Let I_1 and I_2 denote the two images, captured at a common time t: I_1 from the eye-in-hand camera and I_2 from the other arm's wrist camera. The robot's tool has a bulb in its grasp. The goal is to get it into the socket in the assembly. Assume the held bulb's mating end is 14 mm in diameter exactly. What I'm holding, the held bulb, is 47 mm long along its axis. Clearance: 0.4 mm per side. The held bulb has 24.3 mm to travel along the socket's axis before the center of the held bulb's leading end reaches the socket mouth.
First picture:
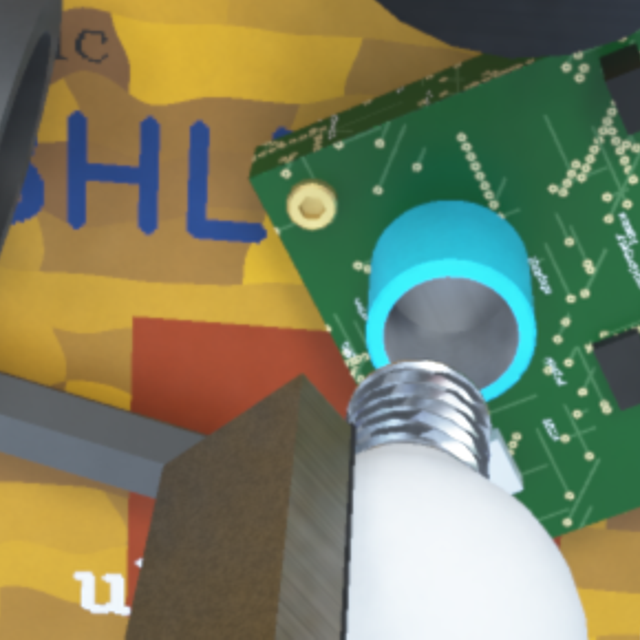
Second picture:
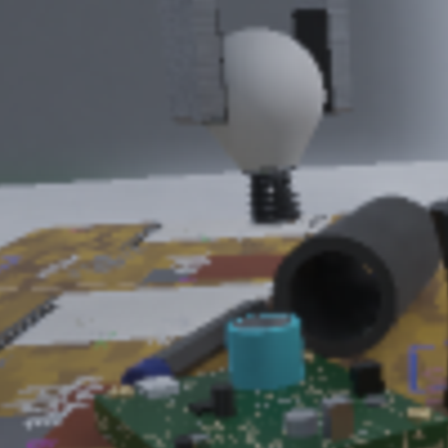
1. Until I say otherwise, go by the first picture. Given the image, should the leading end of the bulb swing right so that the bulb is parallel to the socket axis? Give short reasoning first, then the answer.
Leading end at [419, 418]
20 mm back along its center line: [402, 555]
If it were straight, that would be at [417, 547]
The difference has a component of 15.0 px left
At about 11.97 px/mm, that's 15.0 / 11.97 = 1.3 mm
Its back end leans asin(1.3 / 20) = 4° that way, so its leading end points right
Answer: no
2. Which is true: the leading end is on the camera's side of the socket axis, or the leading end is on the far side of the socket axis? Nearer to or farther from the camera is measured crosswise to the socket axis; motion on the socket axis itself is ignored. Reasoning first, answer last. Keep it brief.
The first picture: leading end at [419, 418], socket at [451, 337]
The second picture: leading end at [276, 223], socket at [262, 322]
Let g be the gap along the axis, d the offset away from the first picture's camera, and s the offset to the right in the first picture
s ≈ -3.2 mm
In the first picture it looks 7.5 mm out along the axis: 0.5 g + 0.87 d + 0.01 s = 7.5
In the second picture it looks 24.3 mm out along the axis: 0.97 g + 0.01 d - 0.23 s = 24.3
Solving: g = 24.3 mm, d = -5.3 mm
Answer: camera's side
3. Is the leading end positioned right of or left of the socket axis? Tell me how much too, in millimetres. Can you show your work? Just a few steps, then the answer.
Leading end at [419, 418], socket at [451, 337]
Gap along the axis ≈ 24.3 mm
Pushed straight in, it lands at [420, 294]
Its miss has a component of 30.0 px left
Scale that way ≈ 9.36 px/mm
Offset = 30.0 / 9.36 = 3.2 mm
Answer: left, 3.2 mm
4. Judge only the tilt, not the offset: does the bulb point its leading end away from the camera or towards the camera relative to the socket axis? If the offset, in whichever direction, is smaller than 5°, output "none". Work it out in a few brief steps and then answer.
Leading end at [419, 418]
20 mm back along its center line: [402, 555]
If it were straight, that would be at [417, 547]
The difference has a component of 7.5 px away from the camera
At about 9.93 px/mm, that's 7.5 / 9.93 = 0.8 mm
Its back end leans asin(0.8 / 20) = 2° that way, so its leading end points towards the camera
Answer: none
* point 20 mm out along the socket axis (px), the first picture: [452, 440]
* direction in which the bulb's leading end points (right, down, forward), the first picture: [0.08, -0.42, 0.91]
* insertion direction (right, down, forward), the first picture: [0.02, -0.38, 0.92]
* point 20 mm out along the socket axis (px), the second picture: [255, 243]
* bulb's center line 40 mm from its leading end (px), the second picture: [256, 60]
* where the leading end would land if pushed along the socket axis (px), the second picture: [284, 317]
